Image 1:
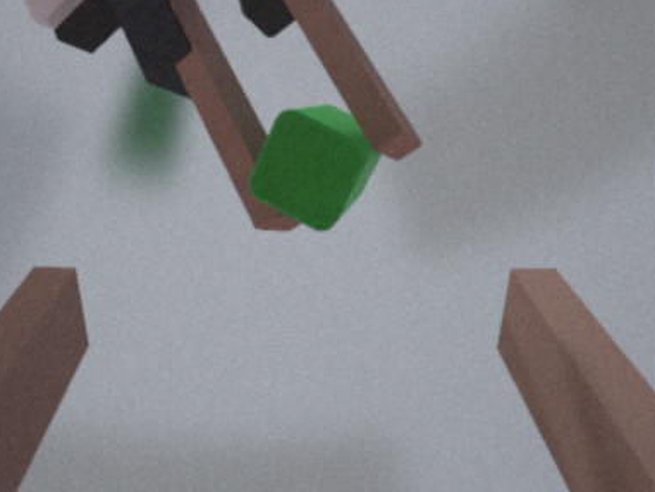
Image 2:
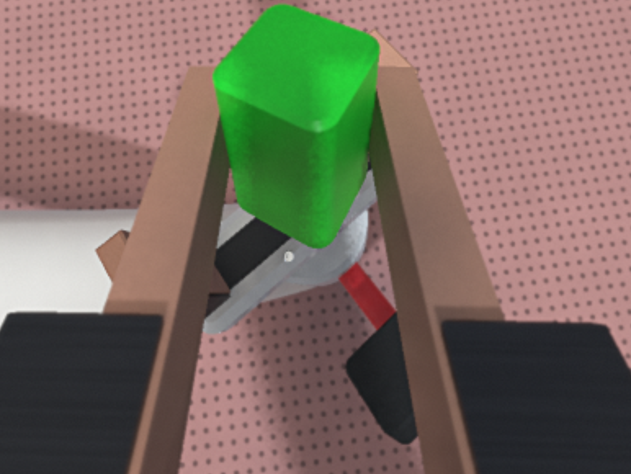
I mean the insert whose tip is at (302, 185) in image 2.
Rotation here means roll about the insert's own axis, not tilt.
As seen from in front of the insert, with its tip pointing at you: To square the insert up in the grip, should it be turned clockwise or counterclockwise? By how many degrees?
clockwise, 29 deg
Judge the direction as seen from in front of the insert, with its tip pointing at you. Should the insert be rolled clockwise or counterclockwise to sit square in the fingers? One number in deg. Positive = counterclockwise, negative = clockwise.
-29
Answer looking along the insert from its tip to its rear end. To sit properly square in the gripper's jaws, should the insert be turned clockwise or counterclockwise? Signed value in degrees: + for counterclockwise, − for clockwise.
-29
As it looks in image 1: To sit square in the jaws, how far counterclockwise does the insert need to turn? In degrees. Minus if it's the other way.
-29
